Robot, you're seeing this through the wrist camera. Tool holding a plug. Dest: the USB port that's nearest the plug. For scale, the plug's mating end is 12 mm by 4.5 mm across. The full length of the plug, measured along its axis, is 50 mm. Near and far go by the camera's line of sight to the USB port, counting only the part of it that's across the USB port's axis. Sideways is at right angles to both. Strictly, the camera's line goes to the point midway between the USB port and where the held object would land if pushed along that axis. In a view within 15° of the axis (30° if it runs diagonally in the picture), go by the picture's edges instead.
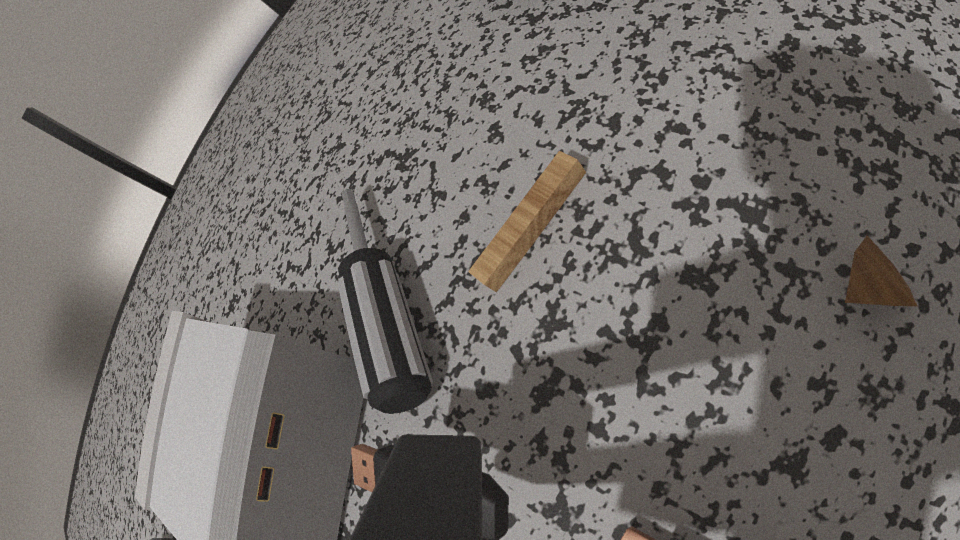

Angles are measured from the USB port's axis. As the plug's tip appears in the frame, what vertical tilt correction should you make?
Tip tilted down
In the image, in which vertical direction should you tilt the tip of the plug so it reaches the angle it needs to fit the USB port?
Down
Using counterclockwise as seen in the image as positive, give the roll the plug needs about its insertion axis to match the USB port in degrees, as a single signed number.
-21
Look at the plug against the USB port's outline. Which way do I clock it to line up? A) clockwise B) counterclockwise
A
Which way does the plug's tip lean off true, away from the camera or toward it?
Away
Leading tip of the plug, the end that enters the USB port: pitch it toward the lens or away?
Toward the lens
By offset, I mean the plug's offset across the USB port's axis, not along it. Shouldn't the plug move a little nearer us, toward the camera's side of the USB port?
Yes
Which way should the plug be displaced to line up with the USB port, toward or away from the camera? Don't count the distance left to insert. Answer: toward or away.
toward
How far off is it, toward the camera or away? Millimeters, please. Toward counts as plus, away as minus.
-2 mm
